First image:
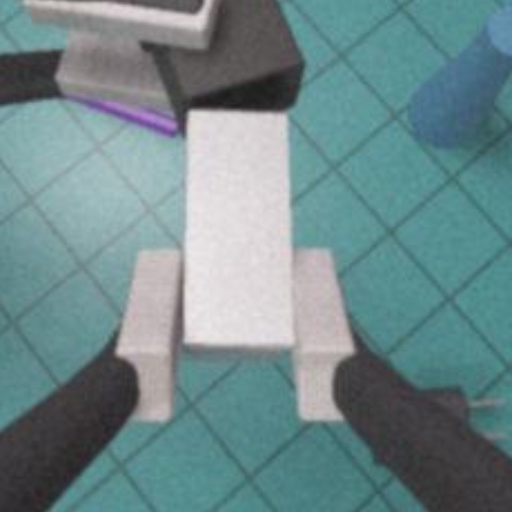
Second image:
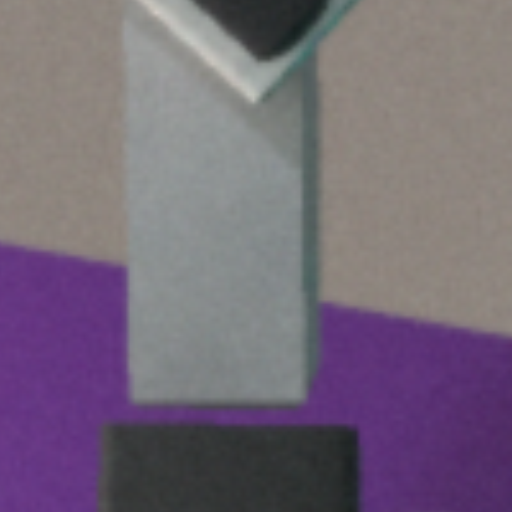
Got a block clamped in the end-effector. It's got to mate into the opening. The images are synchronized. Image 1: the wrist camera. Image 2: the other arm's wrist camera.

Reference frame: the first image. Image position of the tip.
[234, 125]
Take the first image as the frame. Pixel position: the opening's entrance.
[242, 102]
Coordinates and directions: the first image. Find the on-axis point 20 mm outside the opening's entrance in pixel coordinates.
[283, 202]
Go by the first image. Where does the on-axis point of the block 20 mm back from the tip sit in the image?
[235, 234]
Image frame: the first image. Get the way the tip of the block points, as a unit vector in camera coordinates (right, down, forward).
[-0.01, -0.90, 0.44]
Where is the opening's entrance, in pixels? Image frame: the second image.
[238, 445]
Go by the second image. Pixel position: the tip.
[229, 388]
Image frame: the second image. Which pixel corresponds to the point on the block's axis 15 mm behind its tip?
[227, 188]
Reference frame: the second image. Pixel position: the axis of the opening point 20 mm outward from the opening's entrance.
[244, 189]
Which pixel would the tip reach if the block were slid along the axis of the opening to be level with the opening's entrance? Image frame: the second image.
[228, 440]
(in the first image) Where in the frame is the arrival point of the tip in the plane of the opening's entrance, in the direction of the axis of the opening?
[227, 106]
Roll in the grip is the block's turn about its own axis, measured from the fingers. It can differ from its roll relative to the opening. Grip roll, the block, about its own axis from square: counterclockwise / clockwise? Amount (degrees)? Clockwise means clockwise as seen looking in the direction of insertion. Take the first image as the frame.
5° clockwise
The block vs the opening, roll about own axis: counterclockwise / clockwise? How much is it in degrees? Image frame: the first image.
2° clockwise
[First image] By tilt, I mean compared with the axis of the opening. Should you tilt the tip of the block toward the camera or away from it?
toward
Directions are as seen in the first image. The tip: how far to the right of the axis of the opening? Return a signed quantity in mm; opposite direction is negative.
-3
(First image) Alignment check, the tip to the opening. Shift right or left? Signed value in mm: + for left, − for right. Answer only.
-3
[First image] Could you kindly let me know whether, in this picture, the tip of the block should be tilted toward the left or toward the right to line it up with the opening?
The tip should be tilted toward the left.
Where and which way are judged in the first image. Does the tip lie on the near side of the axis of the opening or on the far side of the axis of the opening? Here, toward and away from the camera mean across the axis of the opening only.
Near side
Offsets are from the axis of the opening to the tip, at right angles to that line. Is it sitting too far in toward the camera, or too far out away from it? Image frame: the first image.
Too far in toward the camera
